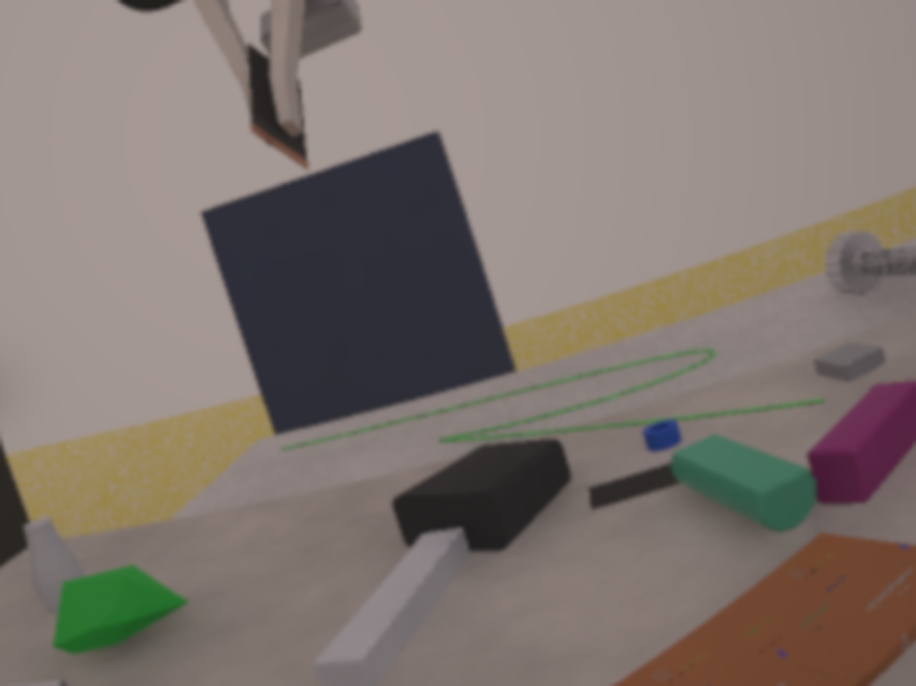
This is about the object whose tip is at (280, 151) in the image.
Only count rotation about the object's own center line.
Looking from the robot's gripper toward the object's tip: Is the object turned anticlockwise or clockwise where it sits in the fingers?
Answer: Clockwise
